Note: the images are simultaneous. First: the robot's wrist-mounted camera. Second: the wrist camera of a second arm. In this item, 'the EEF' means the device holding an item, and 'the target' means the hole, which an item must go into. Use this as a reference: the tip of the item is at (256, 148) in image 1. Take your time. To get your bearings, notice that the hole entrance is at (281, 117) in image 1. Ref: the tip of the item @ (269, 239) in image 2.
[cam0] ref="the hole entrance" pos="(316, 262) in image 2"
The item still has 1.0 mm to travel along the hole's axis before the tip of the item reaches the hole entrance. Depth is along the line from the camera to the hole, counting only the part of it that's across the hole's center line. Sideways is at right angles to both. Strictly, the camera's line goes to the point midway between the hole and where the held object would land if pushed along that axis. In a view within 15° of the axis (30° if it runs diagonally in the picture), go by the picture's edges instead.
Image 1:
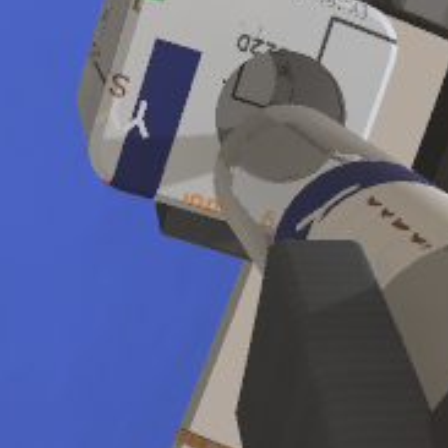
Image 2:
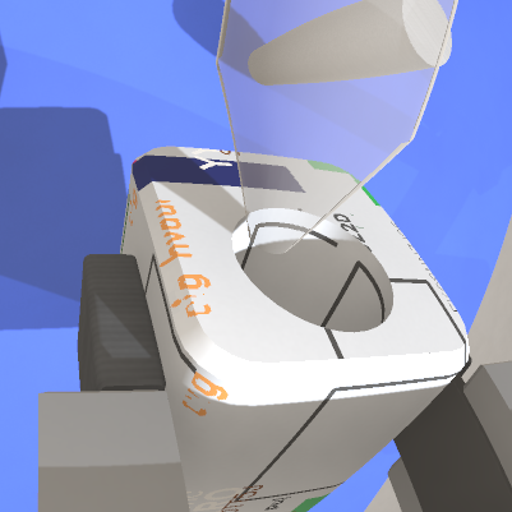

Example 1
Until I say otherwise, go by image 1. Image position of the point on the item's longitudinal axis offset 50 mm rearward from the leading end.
(340, 231)
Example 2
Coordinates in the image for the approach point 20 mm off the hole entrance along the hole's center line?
(312, 140)
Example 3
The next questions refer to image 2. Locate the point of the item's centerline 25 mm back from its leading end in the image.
(325, 61)
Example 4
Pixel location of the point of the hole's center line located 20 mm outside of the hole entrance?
(371, 131)
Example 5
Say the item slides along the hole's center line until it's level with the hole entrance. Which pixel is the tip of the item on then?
(266, 245)
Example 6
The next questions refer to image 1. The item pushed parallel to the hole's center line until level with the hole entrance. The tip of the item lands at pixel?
(254, 147)
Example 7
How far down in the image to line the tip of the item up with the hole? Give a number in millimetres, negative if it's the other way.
-6
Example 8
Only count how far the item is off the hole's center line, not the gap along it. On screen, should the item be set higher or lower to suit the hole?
higher
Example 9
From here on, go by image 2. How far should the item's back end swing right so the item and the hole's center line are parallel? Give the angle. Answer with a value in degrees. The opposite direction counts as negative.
0
